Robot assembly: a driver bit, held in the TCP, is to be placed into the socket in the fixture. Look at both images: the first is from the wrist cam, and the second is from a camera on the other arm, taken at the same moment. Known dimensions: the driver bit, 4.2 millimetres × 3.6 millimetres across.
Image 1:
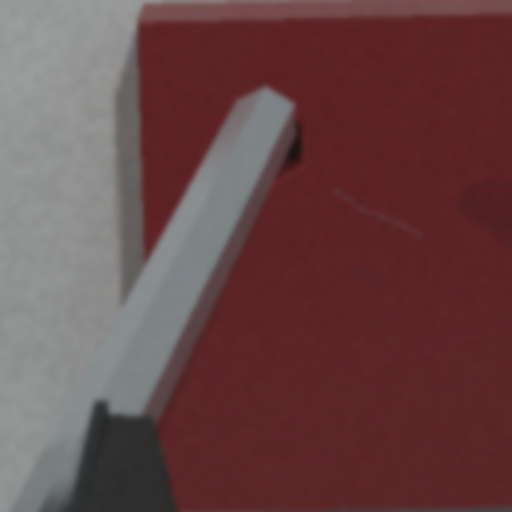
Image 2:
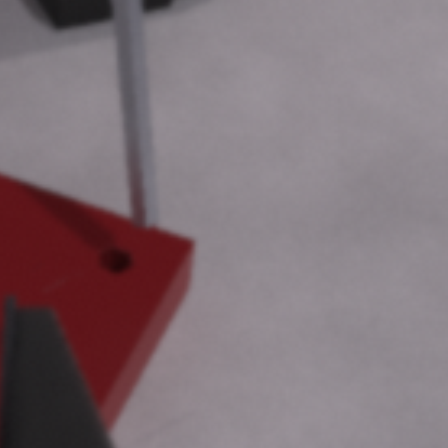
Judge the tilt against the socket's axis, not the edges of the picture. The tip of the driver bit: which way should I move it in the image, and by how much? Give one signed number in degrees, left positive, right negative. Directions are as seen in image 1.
13°
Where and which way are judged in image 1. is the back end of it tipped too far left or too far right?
left
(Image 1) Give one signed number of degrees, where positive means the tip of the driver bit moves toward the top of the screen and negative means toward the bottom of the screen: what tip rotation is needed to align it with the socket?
-15
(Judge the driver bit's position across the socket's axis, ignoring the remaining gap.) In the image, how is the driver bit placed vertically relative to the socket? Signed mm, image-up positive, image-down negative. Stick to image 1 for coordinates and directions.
+4 mm
